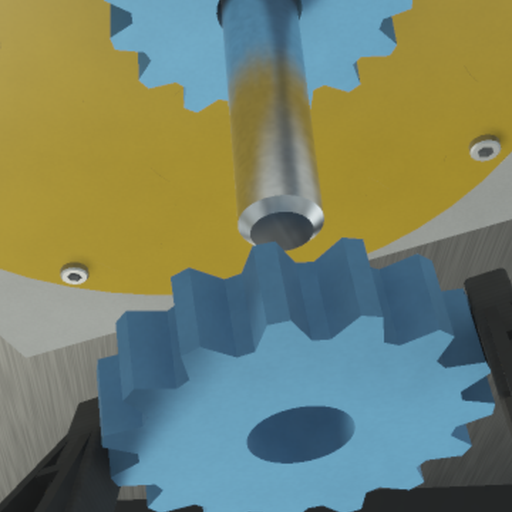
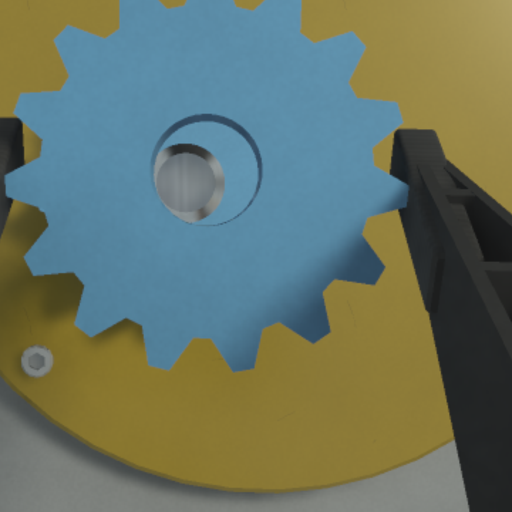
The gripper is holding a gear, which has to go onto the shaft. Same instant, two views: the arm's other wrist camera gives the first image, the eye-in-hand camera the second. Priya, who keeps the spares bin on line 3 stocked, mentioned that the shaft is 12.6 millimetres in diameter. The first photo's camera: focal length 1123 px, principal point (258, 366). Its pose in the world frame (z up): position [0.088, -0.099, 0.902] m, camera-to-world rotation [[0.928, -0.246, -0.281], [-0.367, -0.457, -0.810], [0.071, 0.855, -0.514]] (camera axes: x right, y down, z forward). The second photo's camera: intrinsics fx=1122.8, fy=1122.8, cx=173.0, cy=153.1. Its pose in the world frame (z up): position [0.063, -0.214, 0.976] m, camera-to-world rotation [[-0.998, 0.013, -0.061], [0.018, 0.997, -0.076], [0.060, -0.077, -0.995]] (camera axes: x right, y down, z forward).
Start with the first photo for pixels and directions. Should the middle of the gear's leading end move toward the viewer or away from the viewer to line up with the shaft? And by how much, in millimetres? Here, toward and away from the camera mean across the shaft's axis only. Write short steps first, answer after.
Leading end at (287, 362), shaft at (282, 232)
Gap along the axis ≈ 21.8 mm
Pushed straight on, it lands at (274, 234)
Its miss has a component of 2.0 px away from the viewer
Scale that way ≈ 4.23 px/mm
Offset = 2.0 / 4.23 = 0.5 mm
Answer: toward, 0.5 mm
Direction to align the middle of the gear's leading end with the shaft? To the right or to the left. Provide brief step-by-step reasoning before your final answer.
Leading end at (287, 362), shaft at (282, 232)
Gap along the axis ≈ 21.8 mm
Pushed straight on, it lands at (274, 234)
Its miss has a component of 7.7 px to the left
Scale that way ≈ 6.89 px/mm
Offset = 7.7 / 6.89 = 1.1 mm
Answer: right
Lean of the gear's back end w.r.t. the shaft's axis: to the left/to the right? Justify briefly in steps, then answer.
Leading end at (287, 362)
10 mm back along its center line: (299, 425)
If it were straight, that would be at (293, 427)
The difference has a component of 6.0 px to the right
At about 7.66 px/mm, that's 6.0 / 7.66 = 0.8 mm
Its back end leans asin(0.8 / 10) = 5° that way, so its leading end points to the left
Answer: right
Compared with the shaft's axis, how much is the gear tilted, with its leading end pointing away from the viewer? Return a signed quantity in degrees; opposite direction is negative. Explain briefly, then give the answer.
Leading end at (287, 362)
10 mm back along its center line: (299, 425)
If it were straight, that would be at (293, 427)
The difference has a component of 1.6 px toward the viewer
At about 3.57 px/mm, that's 1.6 / 3.57 = 0.4 mm
Its back end leans asin(0.4 / 10) = 2° that way, so its leading end points away from the viewer
Answer: 2
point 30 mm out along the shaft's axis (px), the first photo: (300, 413)
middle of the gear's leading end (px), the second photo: (206, 173)
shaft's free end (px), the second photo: (185, 182)
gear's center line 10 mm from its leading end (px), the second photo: (206, 170)
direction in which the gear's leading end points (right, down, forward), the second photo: [0.03, 0.06, 1.00]
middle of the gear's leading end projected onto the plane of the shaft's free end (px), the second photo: (193, 181)
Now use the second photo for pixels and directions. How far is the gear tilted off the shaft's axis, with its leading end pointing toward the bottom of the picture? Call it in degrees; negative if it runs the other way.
-1
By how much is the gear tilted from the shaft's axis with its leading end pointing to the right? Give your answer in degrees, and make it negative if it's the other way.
5
